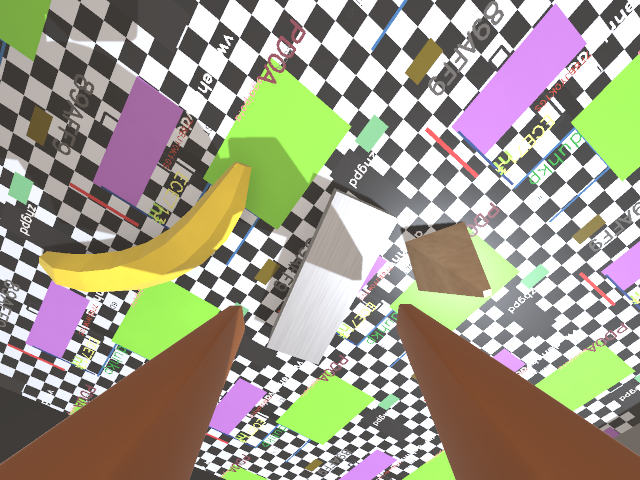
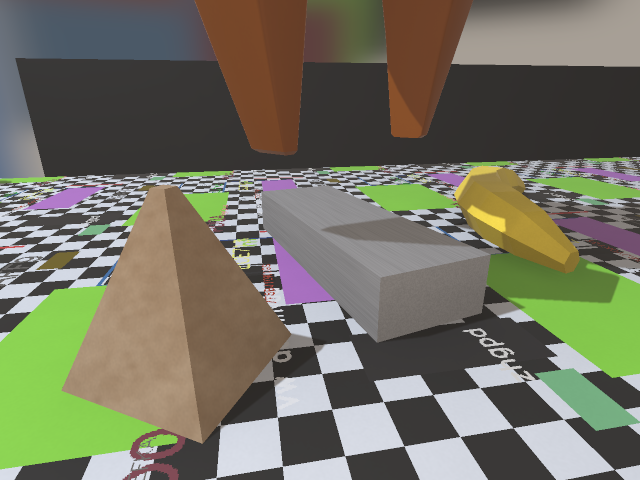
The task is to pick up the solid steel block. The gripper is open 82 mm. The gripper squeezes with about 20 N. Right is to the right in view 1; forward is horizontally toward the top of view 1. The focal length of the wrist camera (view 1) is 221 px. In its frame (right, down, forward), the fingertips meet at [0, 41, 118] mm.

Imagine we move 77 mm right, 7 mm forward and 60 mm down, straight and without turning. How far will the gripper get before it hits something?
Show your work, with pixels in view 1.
Path of the gripper's tip: [320, 316] to [418, 259]
Height above the table: 51 mm to -9 mm
After 40 mm, a finger hits the pyramid at [446, 277].
Answer: About 40 mm
